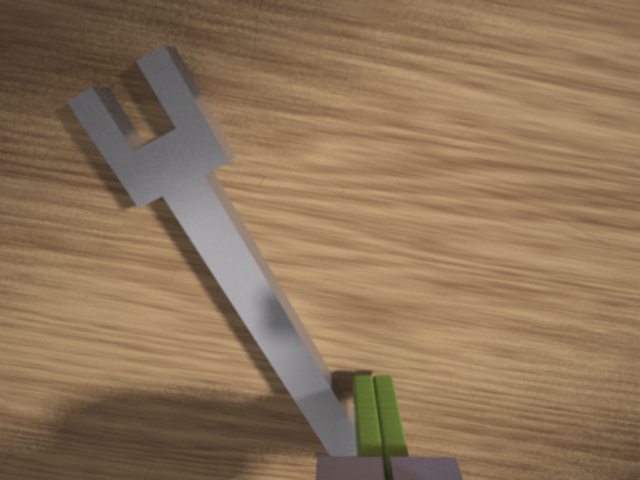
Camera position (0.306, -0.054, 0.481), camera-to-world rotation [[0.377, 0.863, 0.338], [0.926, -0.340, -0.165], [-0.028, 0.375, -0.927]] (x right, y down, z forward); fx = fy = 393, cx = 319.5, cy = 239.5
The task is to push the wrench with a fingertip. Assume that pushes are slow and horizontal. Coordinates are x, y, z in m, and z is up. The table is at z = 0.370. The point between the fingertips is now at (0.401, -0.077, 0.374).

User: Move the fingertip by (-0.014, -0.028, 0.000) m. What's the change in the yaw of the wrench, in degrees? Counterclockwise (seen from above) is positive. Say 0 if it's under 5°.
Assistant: -15

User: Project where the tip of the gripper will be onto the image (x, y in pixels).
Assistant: (282, 377)

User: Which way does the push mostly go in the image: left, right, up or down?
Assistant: left

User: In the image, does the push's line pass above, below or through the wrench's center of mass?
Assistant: Below it
